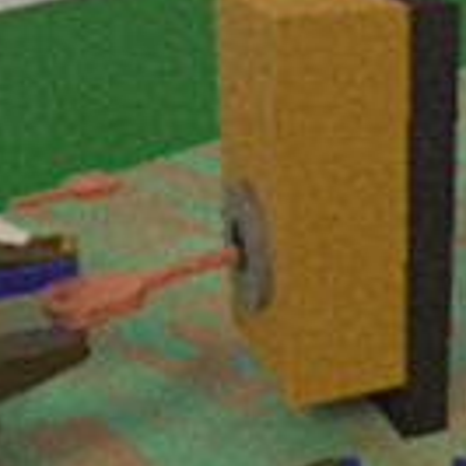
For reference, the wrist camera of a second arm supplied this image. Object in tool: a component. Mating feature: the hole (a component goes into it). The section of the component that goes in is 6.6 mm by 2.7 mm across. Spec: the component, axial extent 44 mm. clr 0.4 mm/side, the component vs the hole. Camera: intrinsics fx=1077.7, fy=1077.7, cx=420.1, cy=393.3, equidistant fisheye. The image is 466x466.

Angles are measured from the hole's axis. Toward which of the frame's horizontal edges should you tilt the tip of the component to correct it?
Toward the bottom edge

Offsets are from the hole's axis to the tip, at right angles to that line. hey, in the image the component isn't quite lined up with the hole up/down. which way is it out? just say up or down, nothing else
down

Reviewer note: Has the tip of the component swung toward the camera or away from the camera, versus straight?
The tip has swung 12° away from the camera.

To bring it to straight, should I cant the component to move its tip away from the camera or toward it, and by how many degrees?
Tip toward the camera, 12°

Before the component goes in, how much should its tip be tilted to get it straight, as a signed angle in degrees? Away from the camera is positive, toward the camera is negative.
-12°
